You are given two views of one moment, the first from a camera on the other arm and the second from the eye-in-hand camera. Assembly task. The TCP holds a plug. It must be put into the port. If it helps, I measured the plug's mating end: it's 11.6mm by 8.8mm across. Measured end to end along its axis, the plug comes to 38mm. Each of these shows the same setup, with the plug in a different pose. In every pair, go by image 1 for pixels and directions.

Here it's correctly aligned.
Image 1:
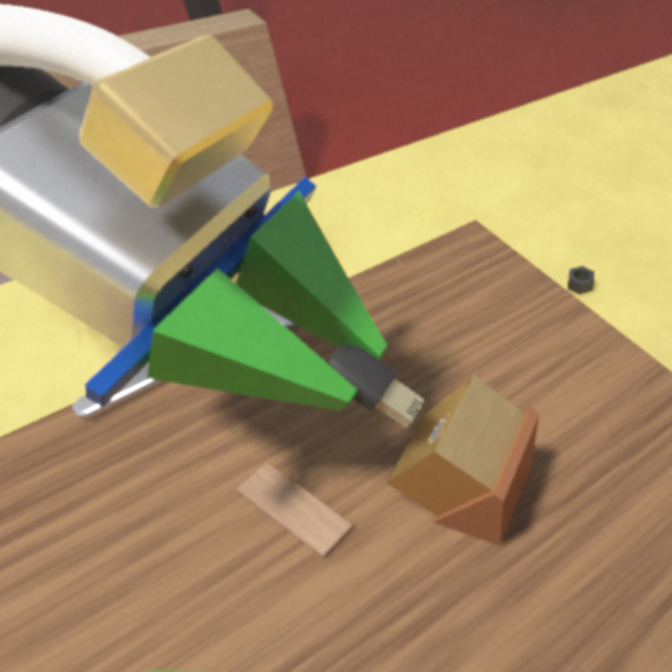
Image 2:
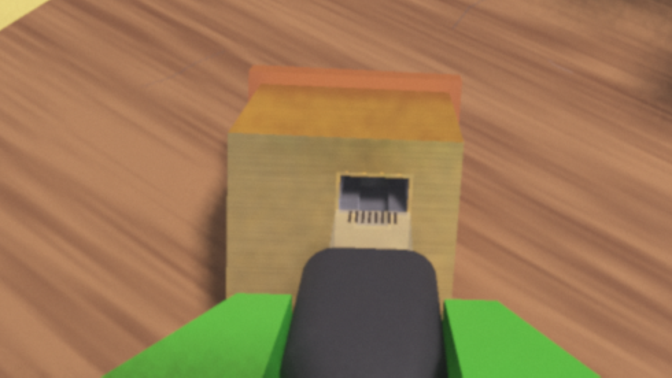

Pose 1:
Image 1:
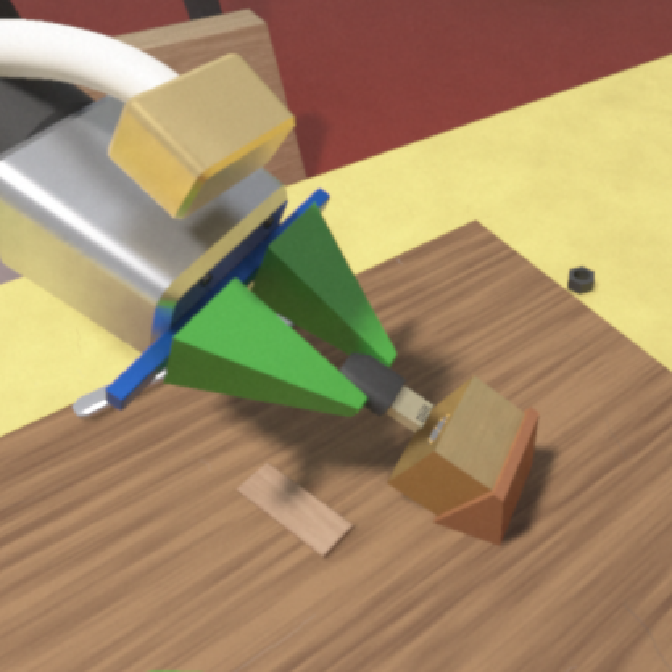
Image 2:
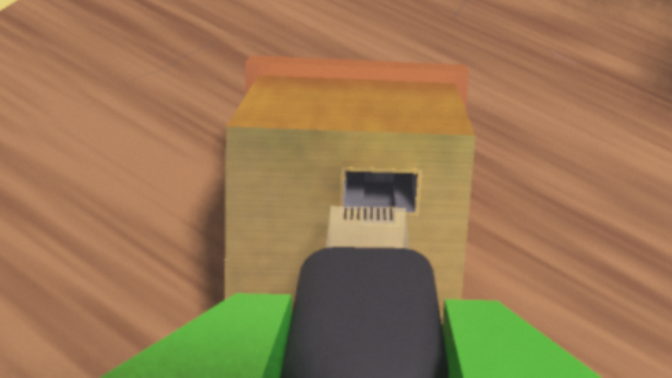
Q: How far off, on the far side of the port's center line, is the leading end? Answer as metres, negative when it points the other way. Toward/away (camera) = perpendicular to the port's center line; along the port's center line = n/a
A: 0.0032

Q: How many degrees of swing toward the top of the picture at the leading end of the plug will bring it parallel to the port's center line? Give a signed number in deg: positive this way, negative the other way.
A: -1

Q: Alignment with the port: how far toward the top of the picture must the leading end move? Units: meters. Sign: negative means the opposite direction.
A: -0.0003

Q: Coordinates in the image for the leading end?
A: (424, 419)
